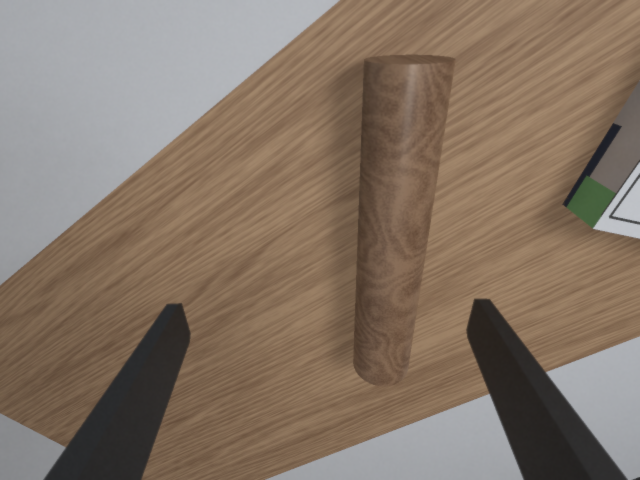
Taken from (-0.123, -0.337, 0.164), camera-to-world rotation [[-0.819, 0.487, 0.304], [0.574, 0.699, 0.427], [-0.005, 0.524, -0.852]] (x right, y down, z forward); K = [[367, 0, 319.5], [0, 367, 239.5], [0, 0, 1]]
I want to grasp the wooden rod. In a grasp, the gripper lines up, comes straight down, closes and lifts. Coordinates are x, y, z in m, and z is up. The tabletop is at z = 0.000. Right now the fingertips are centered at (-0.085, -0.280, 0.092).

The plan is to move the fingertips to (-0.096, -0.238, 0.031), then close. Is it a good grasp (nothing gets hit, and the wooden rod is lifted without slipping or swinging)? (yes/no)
no

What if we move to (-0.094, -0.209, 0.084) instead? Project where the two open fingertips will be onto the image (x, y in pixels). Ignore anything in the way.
(356, 411) and (566, 408)

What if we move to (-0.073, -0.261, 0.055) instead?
(232, 294) and (428, 291)

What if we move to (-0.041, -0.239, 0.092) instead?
(182, 443) and (397, 441)

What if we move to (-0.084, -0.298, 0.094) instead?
(128, 280) and (439, 275)

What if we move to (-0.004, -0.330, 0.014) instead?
(35, 205) and (198, 202)

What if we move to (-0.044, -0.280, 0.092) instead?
(89, 376) and (338, 373)
